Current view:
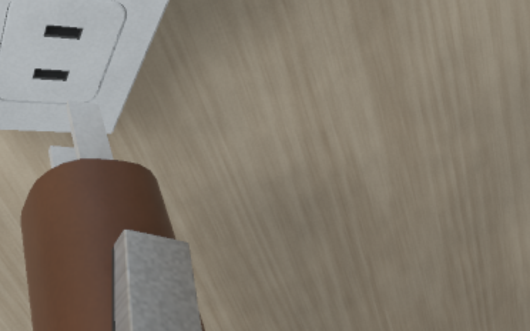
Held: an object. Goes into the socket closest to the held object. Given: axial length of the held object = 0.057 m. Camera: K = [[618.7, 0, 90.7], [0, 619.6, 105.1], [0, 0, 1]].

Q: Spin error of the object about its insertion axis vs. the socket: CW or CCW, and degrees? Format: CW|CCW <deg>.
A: CW 4

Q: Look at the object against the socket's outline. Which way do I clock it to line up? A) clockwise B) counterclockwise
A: B

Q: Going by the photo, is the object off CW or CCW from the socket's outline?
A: It's off 4° CW.

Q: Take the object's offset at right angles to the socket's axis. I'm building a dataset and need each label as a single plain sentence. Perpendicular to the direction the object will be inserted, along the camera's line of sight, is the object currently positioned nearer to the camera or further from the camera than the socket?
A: It is positioned further from the camera.

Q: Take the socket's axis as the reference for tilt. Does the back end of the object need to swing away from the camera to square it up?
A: Yes
